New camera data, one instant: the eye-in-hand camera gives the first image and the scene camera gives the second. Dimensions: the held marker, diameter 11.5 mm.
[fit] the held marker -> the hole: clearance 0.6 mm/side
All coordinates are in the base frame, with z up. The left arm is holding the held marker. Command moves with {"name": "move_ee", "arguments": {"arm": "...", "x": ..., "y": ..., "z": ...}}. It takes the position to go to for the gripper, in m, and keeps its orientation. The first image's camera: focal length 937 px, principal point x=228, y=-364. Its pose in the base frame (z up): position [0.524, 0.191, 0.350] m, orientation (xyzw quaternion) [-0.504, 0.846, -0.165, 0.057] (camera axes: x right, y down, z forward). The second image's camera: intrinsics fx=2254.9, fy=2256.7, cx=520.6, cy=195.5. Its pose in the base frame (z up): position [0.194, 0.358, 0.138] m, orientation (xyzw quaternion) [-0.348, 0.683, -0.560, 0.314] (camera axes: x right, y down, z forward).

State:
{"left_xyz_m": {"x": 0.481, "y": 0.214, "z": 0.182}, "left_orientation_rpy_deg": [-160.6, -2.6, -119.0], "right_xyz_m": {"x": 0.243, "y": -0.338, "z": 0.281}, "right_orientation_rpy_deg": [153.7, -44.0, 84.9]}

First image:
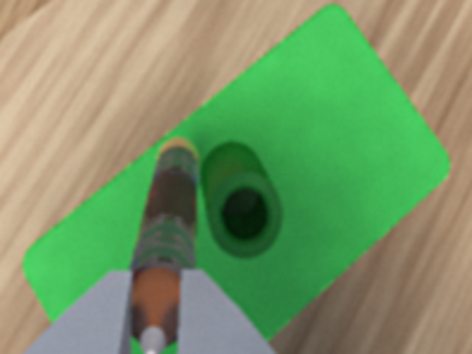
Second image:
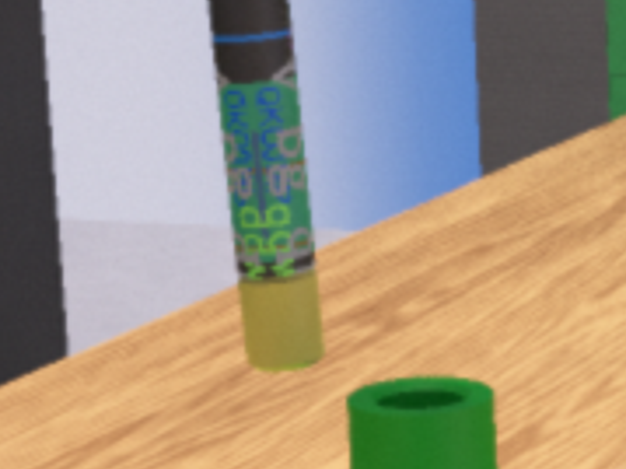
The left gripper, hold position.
{"name": "move_ee", "arguments": {"arm": "left", "x": 0.481, "y": 0.214, "z": 0.182}}
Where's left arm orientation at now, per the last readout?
[-160.6, -2.6, -119.0]
